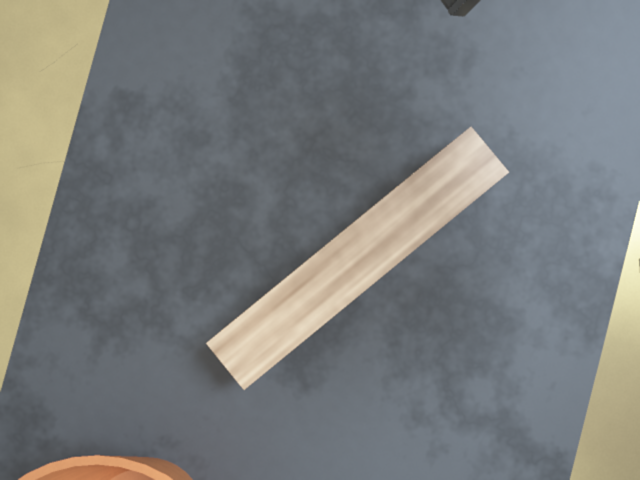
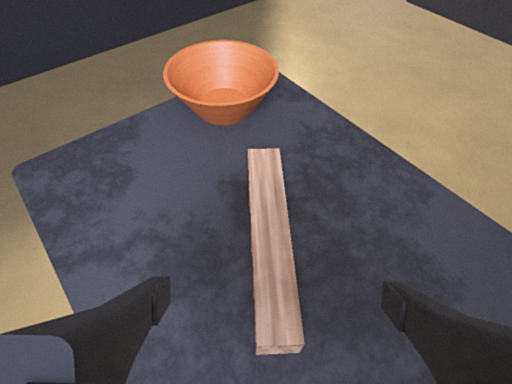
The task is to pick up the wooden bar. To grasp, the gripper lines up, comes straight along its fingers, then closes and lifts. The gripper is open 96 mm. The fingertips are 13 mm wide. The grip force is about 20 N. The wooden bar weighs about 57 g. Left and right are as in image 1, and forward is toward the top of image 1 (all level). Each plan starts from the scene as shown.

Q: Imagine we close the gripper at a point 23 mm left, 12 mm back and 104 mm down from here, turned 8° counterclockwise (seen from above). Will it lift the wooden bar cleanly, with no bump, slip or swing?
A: No

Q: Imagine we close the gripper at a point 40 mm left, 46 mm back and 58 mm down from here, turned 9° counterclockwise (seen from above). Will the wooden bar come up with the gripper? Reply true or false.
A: true

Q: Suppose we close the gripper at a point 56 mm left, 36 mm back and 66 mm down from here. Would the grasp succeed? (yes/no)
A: yes

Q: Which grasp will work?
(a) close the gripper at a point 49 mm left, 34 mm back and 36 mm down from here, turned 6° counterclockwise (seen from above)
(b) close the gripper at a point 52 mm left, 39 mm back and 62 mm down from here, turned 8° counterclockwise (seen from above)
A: (b)

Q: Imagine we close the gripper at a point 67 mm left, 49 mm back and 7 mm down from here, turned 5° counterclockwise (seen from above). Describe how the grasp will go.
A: The fingers miss it, and close on air.

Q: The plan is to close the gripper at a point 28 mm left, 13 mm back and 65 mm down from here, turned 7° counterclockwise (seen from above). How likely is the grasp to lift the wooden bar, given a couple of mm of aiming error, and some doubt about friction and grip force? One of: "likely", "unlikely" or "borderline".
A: likely
